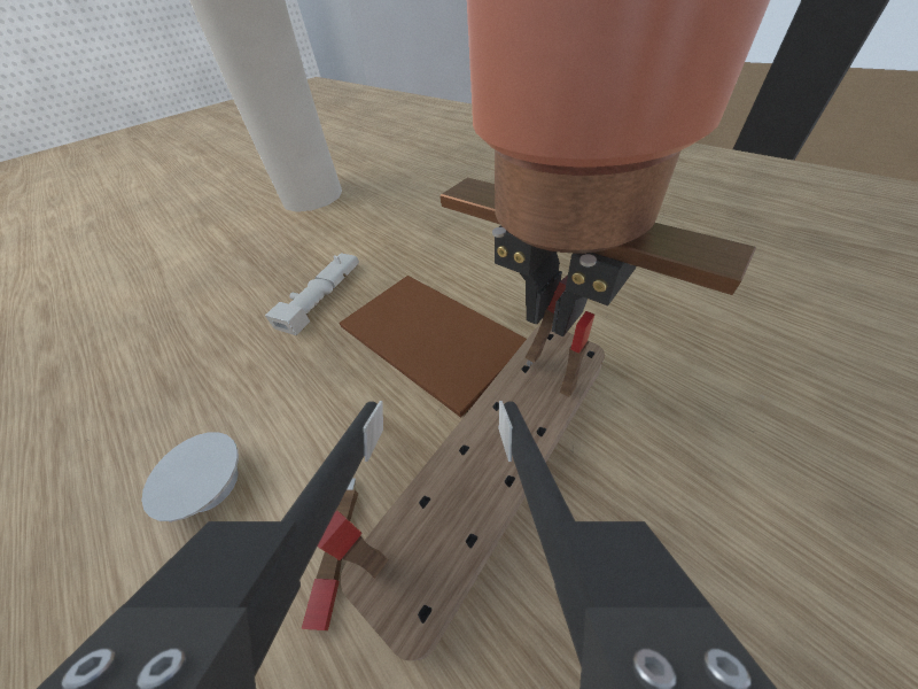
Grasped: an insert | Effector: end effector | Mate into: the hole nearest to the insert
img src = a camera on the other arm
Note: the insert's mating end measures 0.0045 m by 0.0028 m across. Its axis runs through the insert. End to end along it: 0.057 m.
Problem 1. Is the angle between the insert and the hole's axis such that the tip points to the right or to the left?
Left

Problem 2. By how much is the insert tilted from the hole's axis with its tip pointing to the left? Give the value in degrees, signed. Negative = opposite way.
13

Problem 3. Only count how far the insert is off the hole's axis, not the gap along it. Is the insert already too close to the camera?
No

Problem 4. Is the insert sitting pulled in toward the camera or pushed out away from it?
Pushed out away from the camera, 3.3 mm.

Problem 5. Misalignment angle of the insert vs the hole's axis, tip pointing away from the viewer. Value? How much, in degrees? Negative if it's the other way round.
-5

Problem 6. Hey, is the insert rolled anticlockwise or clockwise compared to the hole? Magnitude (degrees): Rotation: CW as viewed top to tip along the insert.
Hard to tell from this view: probably between 27° clockwise and 14° anticlockwise. I'd look again from closer, or from another side.

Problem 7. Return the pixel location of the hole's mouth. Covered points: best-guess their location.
(525, 368)

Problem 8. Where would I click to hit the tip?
(529, 363)

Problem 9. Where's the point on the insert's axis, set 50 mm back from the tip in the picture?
(562, 292)

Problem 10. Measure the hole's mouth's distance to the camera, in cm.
19.5 cm

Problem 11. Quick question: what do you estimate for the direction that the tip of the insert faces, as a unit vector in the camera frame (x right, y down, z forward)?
[-0.15, 0.69, 0.71]

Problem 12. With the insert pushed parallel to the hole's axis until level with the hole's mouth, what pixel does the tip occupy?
(529, 364)
